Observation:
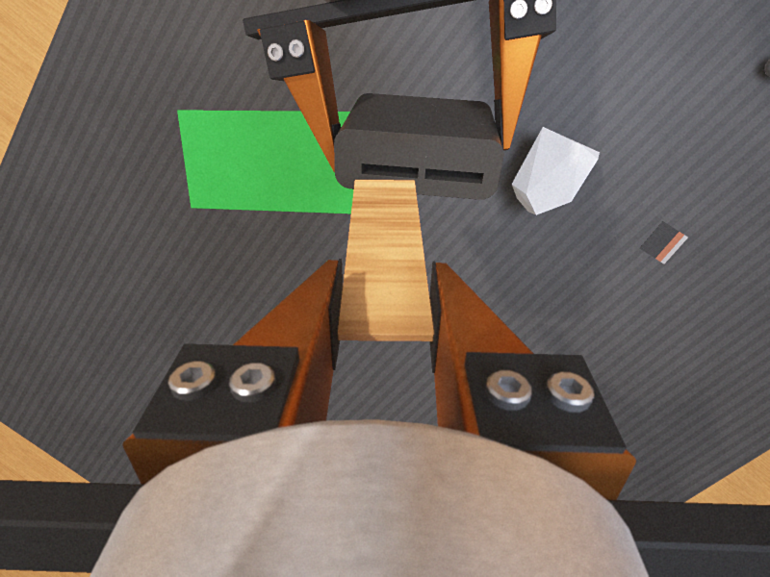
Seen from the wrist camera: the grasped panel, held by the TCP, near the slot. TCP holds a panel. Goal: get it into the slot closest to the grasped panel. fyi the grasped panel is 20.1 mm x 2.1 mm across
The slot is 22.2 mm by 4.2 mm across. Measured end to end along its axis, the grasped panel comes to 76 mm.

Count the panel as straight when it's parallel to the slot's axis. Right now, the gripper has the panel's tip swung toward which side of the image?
Left

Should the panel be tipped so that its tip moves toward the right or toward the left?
Its tip should move toward the right.

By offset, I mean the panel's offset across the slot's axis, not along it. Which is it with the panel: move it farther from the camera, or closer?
Move it farther from the camera, 5 mm.

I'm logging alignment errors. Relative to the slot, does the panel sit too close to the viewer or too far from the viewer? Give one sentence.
It sits too close to the viewer.

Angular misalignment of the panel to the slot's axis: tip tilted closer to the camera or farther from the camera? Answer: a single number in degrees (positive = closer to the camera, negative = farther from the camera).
0

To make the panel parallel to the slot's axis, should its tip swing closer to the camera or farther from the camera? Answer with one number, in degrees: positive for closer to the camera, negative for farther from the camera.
0

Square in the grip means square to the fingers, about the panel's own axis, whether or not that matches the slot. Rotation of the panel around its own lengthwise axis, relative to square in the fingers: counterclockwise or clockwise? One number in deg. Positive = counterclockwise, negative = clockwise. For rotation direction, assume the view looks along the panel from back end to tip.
0

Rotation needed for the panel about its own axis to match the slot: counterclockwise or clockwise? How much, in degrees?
2 degrees clockwise

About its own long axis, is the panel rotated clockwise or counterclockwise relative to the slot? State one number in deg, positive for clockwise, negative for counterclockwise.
-2

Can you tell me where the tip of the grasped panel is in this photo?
(384, 182)

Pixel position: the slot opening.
(389, 170)

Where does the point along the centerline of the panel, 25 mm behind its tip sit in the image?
(384, 218)

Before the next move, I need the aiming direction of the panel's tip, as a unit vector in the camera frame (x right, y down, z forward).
[0.00, -0.61, 0.79]

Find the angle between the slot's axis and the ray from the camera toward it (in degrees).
23

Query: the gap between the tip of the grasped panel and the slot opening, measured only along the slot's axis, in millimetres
23

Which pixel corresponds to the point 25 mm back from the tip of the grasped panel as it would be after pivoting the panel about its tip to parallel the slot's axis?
(376, 216)

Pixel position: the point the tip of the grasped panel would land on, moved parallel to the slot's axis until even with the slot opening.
(391, 158)
